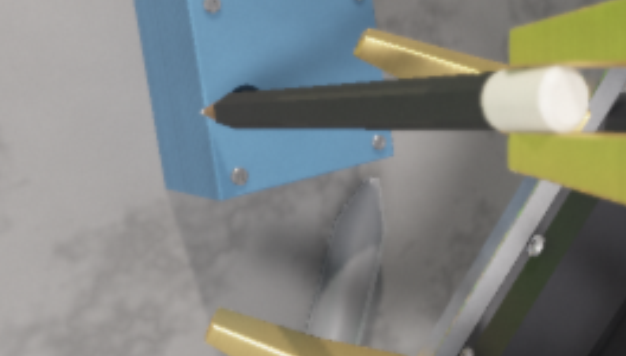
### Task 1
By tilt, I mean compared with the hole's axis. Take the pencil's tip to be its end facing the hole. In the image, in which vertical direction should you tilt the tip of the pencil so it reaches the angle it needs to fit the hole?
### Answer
Up

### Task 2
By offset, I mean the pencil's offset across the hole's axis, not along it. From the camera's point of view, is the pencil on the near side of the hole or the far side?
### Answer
The near side.

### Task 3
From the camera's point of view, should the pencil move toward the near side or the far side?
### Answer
Toward the far side.

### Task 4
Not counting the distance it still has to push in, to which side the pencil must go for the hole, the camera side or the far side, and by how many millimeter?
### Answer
To the far side, 11.6 mm.

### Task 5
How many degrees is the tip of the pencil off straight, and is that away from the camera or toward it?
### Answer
3°, away from the camera

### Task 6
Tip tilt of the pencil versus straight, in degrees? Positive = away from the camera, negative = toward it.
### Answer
+3°

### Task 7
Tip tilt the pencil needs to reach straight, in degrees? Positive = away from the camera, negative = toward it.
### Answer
-3°

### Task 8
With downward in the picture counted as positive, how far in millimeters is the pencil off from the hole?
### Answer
+2.4 mm

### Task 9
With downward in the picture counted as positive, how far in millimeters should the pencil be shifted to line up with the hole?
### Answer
-2.4 mm
